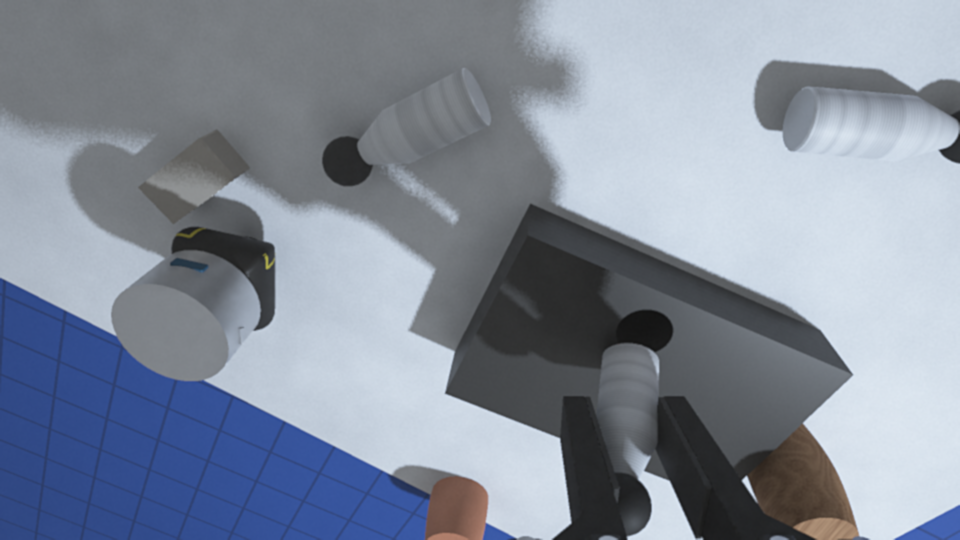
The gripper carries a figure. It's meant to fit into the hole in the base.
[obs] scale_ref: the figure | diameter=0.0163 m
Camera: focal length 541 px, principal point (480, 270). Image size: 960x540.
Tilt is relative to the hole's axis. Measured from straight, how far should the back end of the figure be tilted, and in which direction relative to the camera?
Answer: 14.7°, toward the camera
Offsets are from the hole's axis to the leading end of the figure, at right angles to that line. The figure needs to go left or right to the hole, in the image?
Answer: Right
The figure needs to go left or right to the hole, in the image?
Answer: Right
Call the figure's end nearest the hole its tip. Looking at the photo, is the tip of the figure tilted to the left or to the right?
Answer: To the right.
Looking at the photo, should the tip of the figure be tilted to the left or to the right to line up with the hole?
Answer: To the left.
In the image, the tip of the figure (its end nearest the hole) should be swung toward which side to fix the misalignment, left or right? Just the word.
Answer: left
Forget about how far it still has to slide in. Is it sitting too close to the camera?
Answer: No
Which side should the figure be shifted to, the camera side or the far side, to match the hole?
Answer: The camera side, 6.5 mm.
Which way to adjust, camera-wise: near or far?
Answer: Near.
